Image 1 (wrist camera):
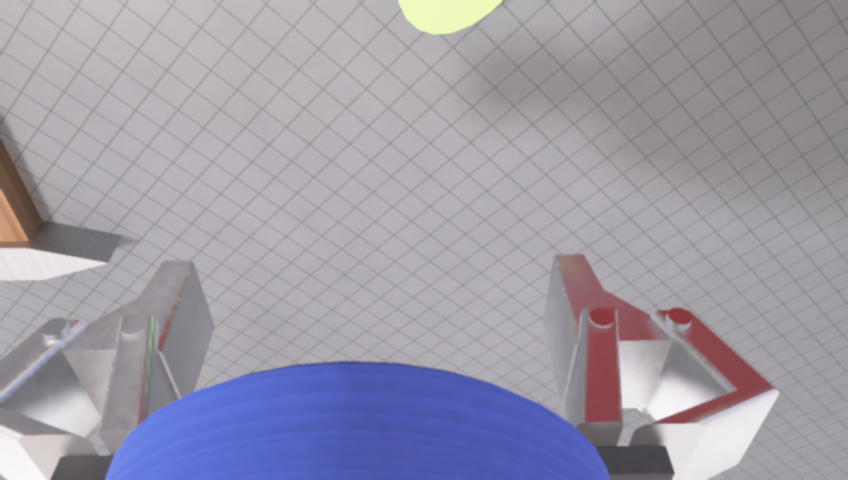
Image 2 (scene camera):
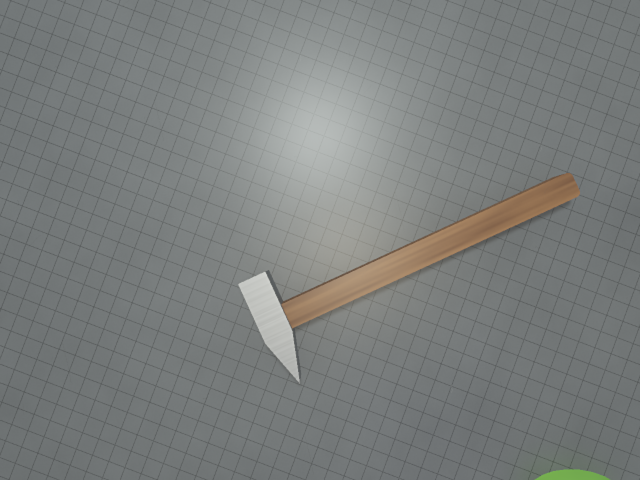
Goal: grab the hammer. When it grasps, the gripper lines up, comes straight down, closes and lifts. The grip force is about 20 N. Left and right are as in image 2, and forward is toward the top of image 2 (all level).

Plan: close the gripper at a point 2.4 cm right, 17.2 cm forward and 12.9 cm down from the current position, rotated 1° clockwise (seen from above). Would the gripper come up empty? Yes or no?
Yes
